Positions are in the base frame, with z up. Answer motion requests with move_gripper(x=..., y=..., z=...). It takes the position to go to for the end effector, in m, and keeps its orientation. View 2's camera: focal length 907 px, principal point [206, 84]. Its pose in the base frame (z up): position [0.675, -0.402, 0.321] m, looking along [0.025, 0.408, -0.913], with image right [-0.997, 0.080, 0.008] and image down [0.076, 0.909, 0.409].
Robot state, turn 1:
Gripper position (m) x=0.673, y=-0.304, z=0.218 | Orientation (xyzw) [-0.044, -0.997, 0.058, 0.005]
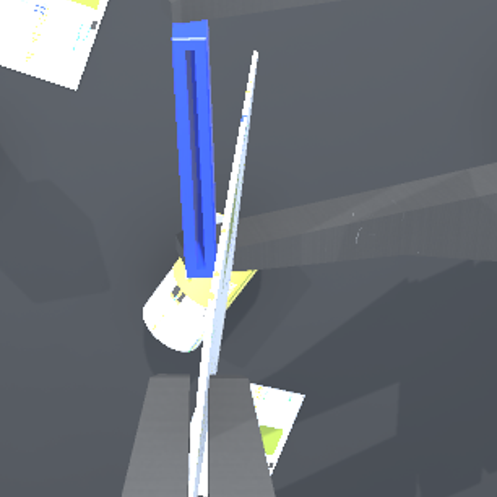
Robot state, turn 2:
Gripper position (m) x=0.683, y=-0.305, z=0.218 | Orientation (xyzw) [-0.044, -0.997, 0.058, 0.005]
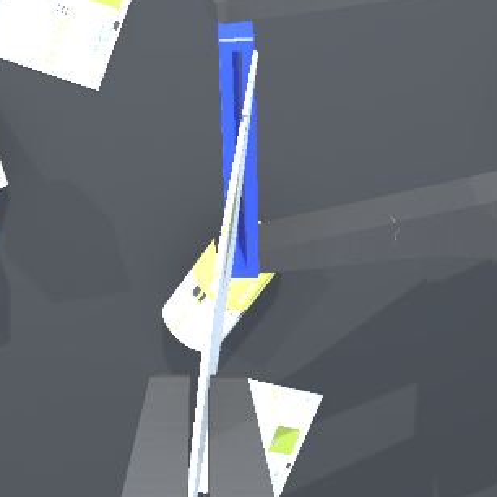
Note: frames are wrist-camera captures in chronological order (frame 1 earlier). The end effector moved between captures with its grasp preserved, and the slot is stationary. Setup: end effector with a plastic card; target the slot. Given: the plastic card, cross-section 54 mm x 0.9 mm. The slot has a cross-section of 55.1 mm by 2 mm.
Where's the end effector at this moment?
x=0.683, y=-0.305, z=0.218
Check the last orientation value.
[-0.044, -0.997, 0.058, 0.005]
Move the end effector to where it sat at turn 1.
move_gripper(x=0.673, y=-0.304, z=0.218)
